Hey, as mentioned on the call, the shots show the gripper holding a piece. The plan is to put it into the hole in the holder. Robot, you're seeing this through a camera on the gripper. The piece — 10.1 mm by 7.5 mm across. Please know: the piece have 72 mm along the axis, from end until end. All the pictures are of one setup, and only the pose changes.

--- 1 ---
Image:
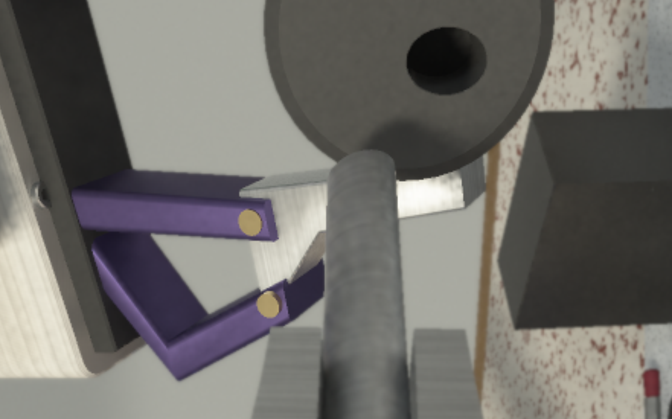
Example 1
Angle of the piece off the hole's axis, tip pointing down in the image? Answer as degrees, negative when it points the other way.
-20
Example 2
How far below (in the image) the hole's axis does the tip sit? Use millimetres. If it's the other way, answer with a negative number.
13.6
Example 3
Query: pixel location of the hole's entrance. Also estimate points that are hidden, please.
(446, 61)
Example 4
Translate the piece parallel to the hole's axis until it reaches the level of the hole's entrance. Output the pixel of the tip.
(361, 161)

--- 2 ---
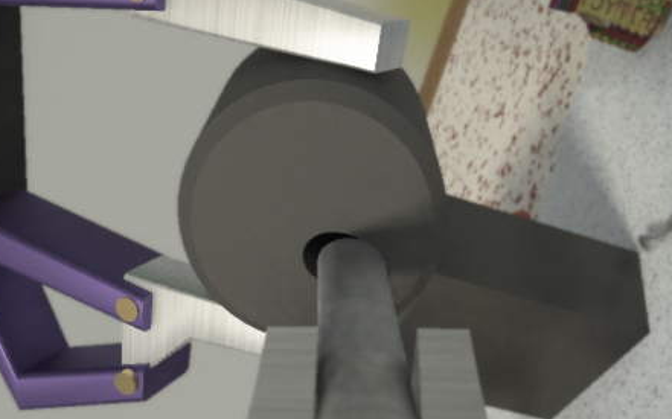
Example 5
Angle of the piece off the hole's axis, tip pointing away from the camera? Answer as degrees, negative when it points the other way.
6
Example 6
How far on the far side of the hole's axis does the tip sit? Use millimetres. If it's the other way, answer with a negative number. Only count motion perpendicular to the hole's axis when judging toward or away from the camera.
-0.7
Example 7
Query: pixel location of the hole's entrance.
(339, 260)
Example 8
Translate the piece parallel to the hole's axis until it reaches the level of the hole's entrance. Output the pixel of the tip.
(351, 256)
